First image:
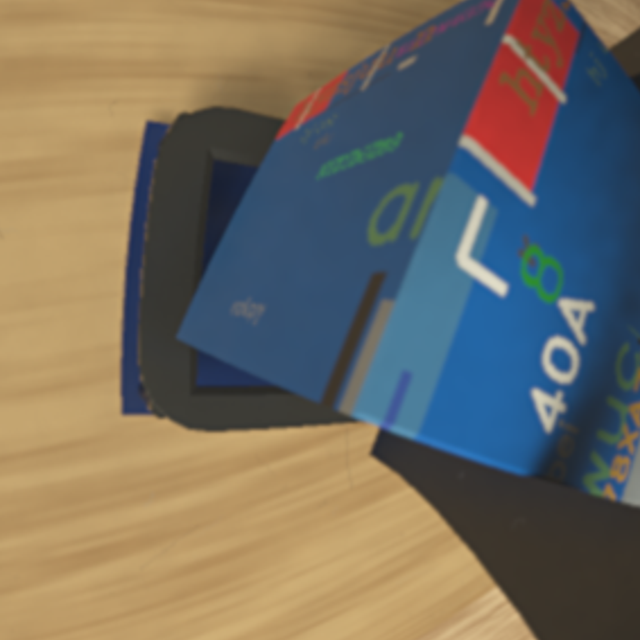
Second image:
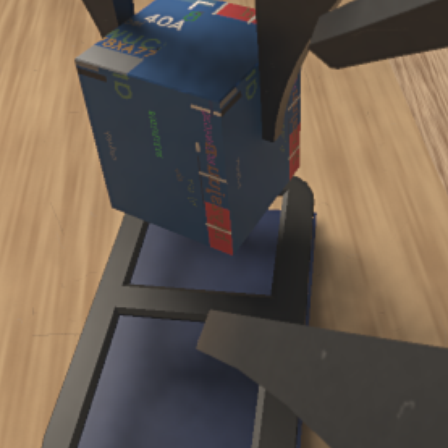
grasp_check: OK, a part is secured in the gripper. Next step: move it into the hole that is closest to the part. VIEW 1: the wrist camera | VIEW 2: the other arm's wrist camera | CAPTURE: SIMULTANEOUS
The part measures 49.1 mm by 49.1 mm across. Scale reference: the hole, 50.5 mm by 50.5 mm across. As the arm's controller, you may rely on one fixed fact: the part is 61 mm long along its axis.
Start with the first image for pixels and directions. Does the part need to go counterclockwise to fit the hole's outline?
Yes

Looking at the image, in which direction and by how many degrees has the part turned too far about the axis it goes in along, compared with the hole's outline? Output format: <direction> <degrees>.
clockwise 22

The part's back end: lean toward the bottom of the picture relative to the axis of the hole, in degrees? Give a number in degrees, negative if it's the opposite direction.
1

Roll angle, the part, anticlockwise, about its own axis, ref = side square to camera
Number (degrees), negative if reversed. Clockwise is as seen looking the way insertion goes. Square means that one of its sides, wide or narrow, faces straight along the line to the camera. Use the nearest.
-29

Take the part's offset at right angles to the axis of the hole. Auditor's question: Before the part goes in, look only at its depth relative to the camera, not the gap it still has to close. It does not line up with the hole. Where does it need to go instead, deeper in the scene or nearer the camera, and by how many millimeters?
Deeper in the scene, 3.0 mm

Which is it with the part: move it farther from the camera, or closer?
Move it farther from the camera, 3.0 mm.
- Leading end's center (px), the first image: [339, 274]
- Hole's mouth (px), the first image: [305, 279]
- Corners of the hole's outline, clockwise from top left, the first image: [215, 157], [396, 194], [387, 382], [198, 386]
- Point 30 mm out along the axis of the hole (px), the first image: [375, 274]
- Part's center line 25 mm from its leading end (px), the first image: [417, 271]
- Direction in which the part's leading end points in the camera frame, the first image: [-0.65, 0.02, 0.76]
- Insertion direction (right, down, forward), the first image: [-0.66, 0.03, 0.75]
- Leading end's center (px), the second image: [208, 187]
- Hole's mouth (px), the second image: [210, 234]
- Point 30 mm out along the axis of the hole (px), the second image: [205, 176]
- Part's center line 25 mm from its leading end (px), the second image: [202, 132]
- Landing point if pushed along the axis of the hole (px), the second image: [212, 228]
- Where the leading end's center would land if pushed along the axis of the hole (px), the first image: [293, 278]
